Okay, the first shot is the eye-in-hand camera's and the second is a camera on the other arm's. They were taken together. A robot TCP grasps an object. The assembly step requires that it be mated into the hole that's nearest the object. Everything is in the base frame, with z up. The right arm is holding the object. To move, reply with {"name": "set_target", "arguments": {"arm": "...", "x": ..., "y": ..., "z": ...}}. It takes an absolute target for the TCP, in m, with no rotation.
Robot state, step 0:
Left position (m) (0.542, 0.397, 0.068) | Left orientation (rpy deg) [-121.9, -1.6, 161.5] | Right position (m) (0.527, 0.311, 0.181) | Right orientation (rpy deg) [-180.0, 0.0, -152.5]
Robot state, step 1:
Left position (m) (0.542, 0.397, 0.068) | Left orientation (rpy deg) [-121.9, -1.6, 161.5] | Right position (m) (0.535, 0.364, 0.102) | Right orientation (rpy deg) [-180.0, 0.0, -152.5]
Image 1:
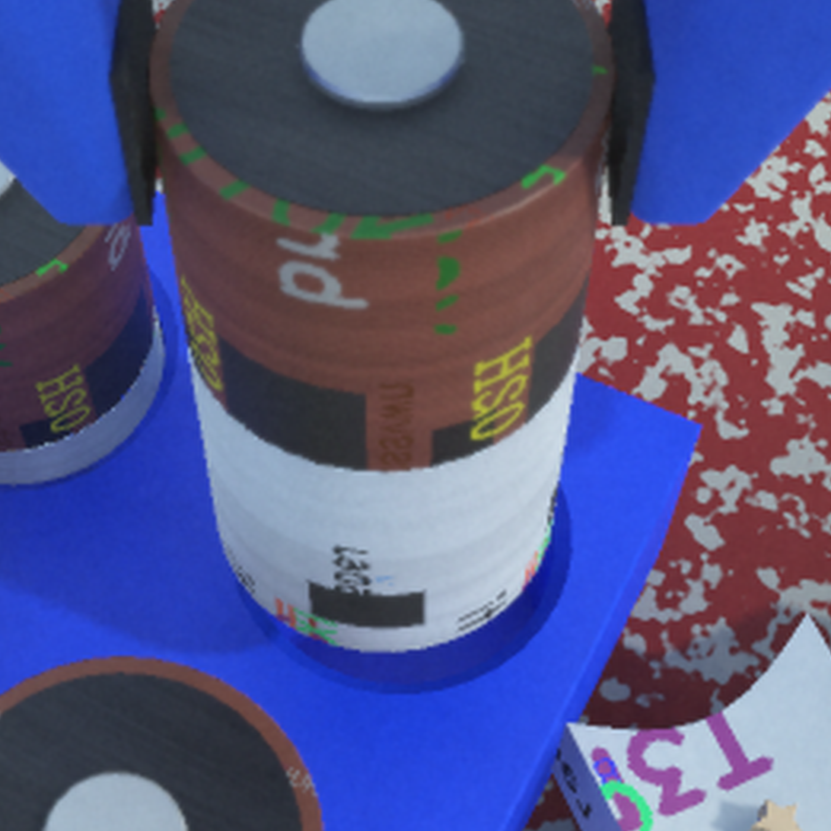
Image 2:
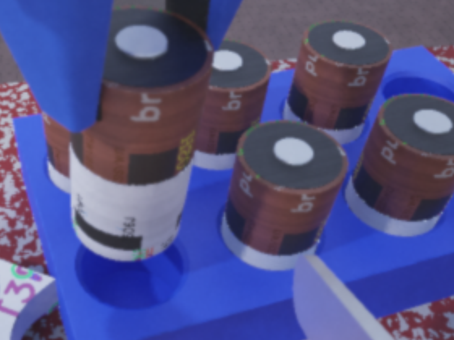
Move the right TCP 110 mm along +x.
{"name": "set_target", "arguments": {"arm": "right", "x": 0.645, "y": 0.364, "z": 0.102}}
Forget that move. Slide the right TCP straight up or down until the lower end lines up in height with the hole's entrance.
{"name": "set_target", "arguments": {"arm": "right", "x": 0.535, "y": 0.364, "z": 0.085}}
